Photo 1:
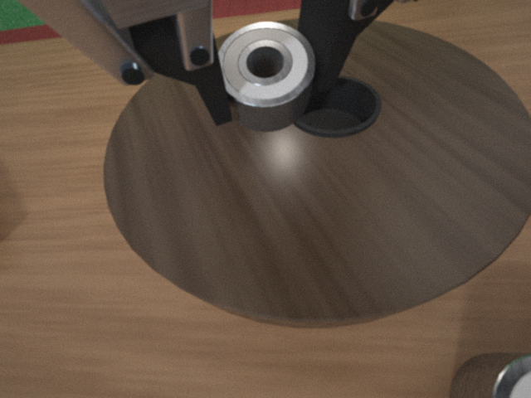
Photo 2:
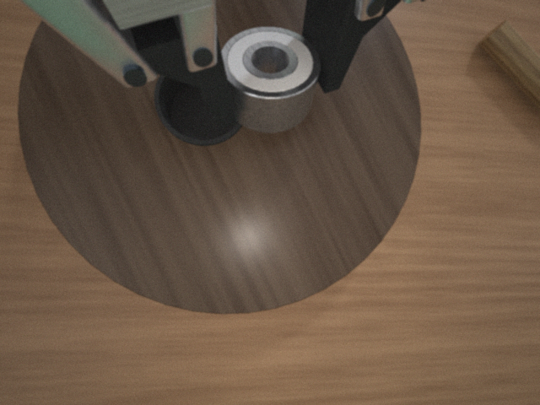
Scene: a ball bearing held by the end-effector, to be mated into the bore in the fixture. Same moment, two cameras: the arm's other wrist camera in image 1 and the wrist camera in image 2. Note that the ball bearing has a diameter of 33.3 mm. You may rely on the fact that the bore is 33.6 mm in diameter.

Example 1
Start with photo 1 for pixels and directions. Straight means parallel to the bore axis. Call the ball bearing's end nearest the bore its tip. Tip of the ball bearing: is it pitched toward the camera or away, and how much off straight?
Away, 19°
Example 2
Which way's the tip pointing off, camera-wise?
Away from the camera.
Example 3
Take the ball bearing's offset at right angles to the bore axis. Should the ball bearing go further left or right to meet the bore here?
right
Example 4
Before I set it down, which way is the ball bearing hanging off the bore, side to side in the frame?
Left
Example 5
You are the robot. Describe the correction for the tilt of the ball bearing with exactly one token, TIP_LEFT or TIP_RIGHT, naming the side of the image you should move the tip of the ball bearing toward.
TIP_RIGHT
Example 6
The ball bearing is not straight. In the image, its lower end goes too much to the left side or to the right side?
left
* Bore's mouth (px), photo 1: (332, 101)
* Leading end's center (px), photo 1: (266, 94)
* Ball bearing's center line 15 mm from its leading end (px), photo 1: (265, 64)
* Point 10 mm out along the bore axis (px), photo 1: (335, 77)
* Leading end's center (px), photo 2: (268, 97)
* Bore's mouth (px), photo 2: (202, 98)
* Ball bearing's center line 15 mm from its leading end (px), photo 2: (270, 62)
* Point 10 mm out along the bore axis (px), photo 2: (198, 85)
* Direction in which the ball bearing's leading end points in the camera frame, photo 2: [-0.04, 0.38, 0.92]
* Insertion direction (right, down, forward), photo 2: [-0.11, 0.05, 0.99]
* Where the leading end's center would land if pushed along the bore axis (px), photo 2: (267, 104)
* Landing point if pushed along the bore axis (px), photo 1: (268, 106)
